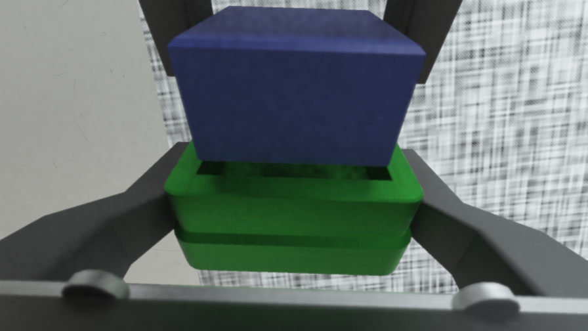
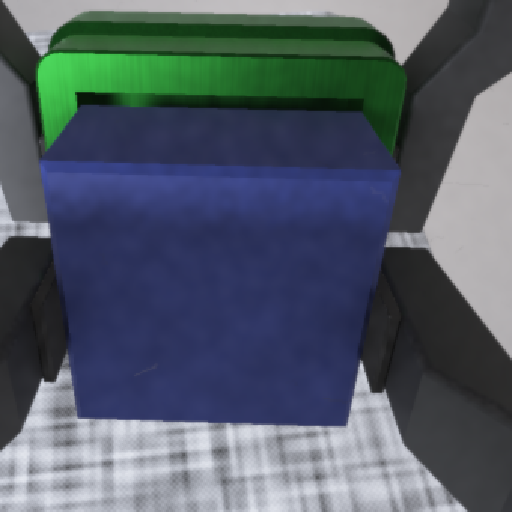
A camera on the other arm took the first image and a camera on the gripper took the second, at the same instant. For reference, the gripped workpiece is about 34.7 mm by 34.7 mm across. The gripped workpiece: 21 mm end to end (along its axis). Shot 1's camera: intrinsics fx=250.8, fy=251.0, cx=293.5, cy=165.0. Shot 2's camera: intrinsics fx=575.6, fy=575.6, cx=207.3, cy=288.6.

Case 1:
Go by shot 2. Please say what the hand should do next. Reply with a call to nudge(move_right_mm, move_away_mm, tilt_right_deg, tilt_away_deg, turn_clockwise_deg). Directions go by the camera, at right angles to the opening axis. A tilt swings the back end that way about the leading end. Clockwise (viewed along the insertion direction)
nudge(-0.3, 0.1, 0, 0, 0)
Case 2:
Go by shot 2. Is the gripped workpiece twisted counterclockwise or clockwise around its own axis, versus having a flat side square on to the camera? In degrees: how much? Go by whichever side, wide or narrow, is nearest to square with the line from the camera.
0°
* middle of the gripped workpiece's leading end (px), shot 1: (294, 120)
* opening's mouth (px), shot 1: (295, 127)
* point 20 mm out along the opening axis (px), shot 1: (298, 36)
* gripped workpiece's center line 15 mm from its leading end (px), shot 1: (296, 53)
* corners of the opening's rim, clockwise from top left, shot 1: (235, 94), (358, 98), (393, 180), (195, 174)
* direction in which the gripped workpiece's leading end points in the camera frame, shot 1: [-0.02, 0.78, 0.63]
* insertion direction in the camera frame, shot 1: [-0.02, 0.78, 0.63]
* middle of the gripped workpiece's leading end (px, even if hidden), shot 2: (217, 230)
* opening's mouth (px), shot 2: (215, 225)
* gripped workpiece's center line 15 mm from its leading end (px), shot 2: (215, 288)
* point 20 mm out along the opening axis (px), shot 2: (213, 303)
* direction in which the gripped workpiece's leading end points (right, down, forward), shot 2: [0.03, -0.55, 0.84]
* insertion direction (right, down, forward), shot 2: [0.03, -0.55, 0.84]
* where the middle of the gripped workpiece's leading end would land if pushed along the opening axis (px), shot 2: (217, 224)
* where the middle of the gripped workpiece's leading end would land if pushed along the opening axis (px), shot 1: (294, 127)
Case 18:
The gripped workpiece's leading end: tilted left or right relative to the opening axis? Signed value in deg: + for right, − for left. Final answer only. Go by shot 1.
0
